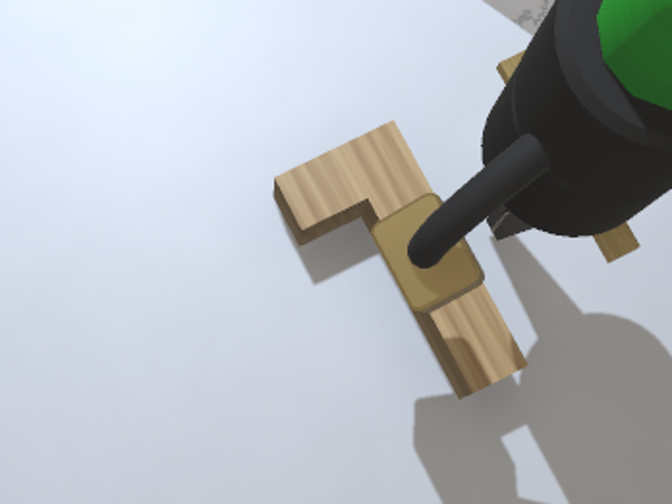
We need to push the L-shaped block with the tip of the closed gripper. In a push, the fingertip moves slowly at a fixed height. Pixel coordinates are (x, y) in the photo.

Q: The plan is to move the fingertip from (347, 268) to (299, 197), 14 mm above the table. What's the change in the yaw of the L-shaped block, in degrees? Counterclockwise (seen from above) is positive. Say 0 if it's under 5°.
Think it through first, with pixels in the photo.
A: In the photo, it goes mostly up.
The center of mass is at (404, 247).
The push's line passes left of the center of mass.
Pushing up, left of the center of mass, turns it clockwise.
Answer: -10
